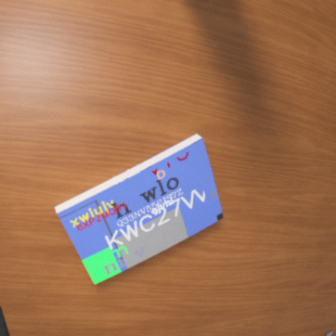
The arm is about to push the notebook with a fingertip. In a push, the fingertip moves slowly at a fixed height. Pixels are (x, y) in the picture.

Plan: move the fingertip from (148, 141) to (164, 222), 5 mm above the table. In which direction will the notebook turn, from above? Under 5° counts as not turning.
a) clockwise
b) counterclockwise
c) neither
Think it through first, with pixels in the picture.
In the picture, it goes mostly down.
The center of mass is at (145, 213).
The push's line passes right of the center of mass.
Pushing down, right of the center of mass, turns it clockwise.
Answer: a
